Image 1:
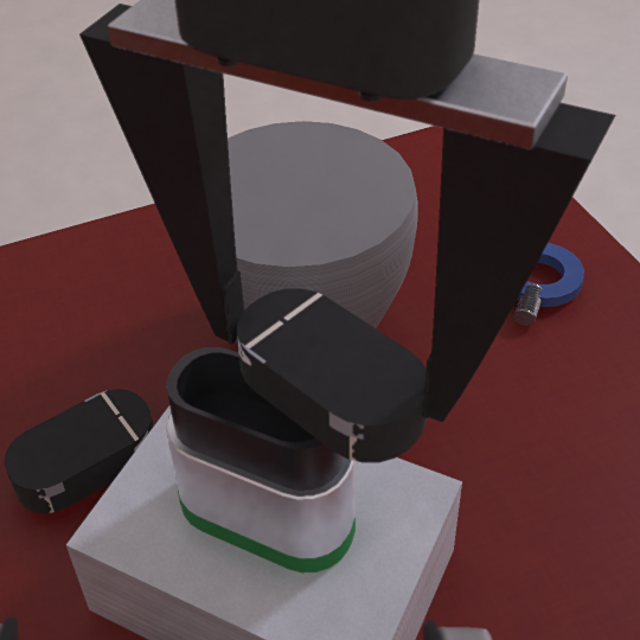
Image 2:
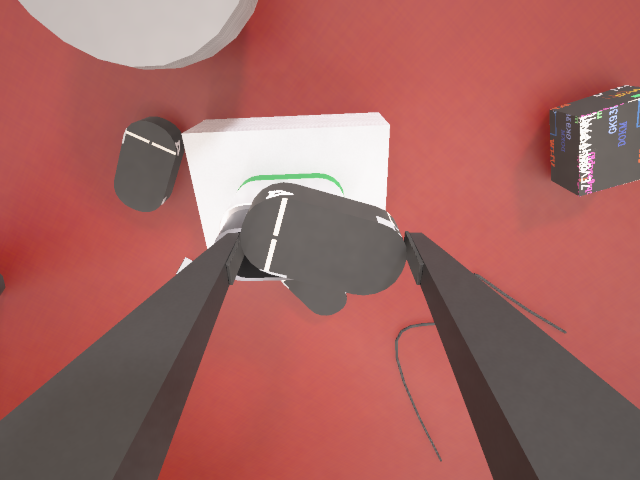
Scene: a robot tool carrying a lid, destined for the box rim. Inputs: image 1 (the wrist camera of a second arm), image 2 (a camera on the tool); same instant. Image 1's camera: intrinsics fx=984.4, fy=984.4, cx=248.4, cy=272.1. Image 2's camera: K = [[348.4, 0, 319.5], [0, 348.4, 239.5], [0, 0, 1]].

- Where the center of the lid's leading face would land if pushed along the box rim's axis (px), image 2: (324, 229)
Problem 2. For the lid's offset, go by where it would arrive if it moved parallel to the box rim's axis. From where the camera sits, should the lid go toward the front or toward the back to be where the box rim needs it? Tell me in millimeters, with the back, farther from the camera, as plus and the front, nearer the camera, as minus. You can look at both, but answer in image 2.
+14 mm
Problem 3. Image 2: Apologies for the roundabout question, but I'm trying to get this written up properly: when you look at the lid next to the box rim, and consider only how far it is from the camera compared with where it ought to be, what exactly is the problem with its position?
It's too close to the camera
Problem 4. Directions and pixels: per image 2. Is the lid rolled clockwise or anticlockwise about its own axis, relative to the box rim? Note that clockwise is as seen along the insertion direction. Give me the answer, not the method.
Clockwise
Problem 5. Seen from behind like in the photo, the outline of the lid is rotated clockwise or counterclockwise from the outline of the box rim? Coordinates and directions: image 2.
clockwise
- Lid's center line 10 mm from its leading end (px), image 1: (329, 367)
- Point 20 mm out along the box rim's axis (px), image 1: (249, 349)
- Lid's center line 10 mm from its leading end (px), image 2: (324, 241)
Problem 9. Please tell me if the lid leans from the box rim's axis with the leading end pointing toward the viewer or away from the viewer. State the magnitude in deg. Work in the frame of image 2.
1 deg away
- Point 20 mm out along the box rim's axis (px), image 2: (272, 282)
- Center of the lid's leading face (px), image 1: (330, 390)
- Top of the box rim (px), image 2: (278, 254)
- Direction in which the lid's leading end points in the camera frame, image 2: [0.01, -0.47, 0.88]
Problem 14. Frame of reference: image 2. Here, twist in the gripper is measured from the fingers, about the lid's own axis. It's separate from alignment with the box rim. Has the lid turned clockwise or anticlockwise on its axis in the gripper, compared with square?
Clockwise
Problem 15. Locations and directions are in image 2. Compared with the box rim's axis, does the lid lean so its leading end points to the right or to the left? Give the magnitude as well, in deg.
0 deg
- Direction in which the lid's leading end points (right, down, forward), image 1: [0.07, 0.74, 0.67]
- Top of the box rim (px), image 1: (254, 395)
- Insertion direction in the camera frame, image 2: [0.01, -0.48, 0.88]
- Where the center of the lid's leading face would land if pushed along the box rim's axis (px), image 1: (330, 390)
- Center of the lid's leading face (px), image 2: (324, 230)
